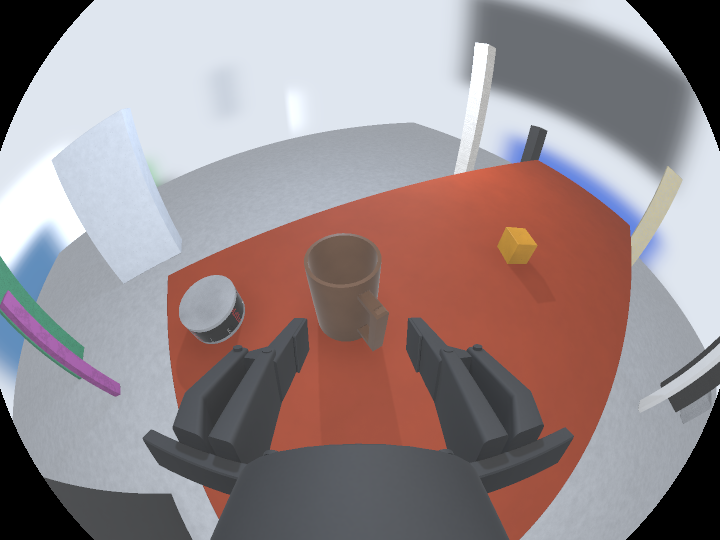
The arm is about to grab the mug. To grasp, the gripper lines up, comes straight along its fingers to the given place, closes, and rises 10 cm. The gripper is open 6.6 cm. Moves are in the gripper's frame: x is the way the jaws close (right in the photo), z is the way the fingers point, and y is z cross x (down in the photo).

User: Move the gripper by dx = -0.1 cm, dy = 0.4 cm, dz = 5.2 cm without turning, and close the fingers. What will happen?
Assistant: It's held firmly, and lifts cleanly.

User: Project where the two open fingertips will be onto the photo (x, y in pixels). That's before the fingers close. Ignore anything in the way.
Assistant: (319, 316) and (393, 316)

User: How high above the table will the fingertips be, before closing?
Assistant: 6.6 cm
